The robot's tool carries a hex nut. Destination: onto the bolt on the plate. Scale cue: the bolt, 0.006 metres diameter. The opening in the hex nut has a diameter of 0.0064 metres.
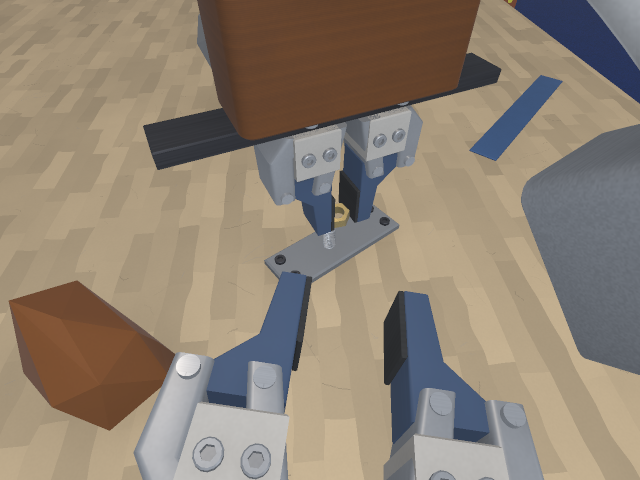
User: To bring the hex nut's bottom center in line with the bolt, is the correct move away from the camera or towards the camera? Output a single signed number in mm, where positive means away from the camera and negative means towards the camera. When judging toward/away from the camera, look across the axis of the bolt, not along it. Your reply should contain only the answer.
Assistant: -3.1
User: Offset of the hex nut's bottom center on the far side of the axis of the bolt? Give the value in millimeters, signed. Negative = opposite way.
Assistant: 3.1
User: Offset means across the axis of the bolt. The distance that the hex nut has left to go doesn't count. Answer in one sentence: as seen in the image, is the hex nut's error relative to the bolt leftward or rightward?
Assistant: Its error is rightward.
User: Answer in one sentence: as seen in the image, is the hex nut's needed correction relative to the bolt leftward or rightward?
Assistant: Its needed correction is leftward.
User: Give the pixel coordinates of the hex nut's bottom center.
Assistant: [337, 218]
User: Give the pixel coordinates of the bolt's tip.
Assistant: [329, 228]
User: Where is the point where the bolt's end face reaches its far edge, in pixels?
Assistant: [329, 223]
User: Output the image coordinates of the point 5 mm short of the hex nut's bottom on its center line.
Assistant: [337, 212]
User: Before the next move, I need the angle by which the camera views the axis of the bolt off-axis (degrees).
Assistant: 44°
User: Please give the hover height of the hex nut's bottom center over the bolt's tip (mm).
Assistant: 3.2 mm
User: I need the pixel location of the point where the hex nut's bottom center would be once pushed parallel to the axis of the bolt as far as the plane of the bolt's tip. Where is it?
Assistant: [337, 223]
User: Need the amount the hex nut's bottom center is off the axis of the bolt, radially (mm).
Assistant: 4.9 mm
